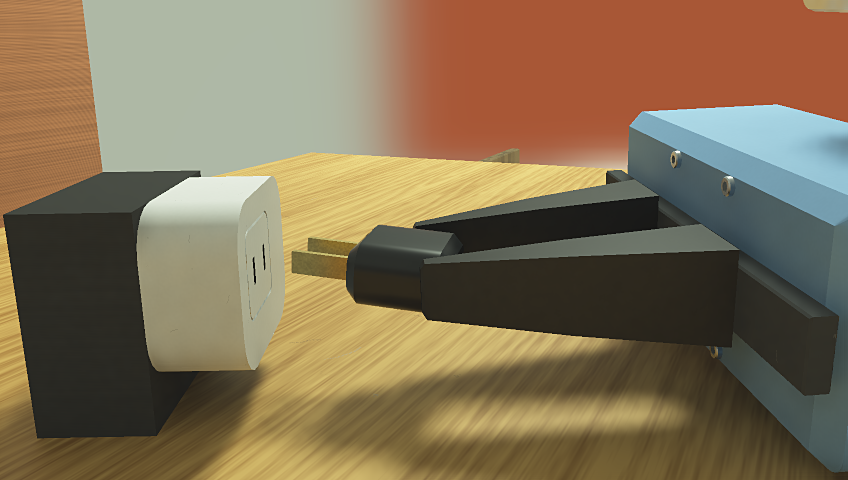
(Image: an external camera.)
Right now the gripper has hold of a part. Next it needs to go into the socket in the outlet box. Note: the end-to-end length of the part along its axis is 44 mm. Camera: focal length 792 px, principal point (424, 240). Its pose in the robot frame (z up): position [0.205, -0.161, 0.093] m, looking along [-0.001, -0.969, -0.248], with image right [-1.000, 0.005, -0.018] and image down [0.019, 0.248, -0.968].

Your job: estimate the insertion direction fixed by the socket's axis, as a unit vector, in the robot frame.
[1.00, 0.00, 0.00]
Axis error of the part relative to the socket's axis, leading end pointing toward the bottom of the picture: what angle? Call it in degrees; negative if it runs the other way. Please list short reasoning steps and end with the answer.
Leading end at (300, 254)
30 mm back along its center line: (404, 267)
If it were straight, that would be at (408, 252)
The difference has a component of 15.3 px toward the bottom of the picture
At about 3.64 px/mm, that's 15.3 / 3.64 = 4.2 mm
Its back end leans asin(4.2 / 30) = 8° that way, so its leading end points toward the top of the picture
=> -8
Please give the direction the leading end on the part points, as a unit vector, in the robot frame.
[0.97, -0.21, 0.09]
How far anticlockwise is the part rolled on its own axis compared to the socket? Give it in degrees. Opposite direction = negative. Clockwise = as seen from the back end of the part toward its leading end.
3
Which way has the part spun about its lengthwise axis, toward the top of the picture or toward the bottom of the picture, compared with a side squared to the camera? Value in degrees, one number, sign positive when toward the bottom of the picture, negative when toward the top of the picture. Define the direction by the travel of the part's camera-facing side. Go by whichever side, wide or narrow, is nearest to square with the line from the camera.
20
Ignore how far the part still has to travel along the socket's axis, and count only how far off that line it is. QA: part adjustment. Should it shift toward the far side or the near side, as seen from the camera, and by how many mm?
Near side, 15.2 mm
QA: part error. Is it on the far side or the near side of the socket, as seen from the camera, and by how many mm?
Far side, 15.2 mm
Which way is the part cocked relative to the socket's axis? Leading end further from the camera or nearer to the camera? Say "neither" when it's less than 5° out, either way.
further
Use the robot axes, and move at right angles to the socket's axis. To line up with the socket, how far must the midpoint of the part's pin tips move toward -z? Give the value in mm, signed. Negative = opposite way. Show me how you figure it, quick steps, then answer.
Move toward the bottom of the picture ≈ 2.4 mm, along [0.00, 0.27, -0.96]
Move further from the camera ≈ -15.2 mm, along [0.00, -0.96, -0.27]
z: 2.4 × -0.96 + -15.2 × -0.27 = 1.8 mm
=> -1.8
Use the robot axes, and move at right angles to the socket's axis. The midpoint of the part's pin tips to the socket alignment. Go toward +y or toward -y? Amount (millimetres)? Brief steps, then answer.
Move toward the bottom of the picture ≈ 2.4 mm, along [0.00, 0.27, -0.96]
Move further from the camera ≈ -15.2 mm, along [0.00, -0.96, -0.27]
y: 2.4 × 0.27 + -15.2 × -0.96 = 15.2 mm
=> +y, 15.2 mm
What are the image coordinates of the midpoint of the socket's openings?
(259, 263)
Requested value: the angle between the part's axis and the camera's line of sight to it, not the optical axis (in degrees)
71°
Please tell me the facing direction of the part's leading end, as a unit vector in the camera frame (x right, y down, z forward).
[-0.98, -0.12, 0.18]
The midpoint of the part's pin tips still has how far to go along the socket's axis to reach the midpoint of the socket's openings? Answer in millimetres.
8.2 mm
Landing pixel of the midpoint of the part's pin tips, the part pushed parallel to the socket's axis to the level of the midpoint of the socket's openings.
(270, 254)
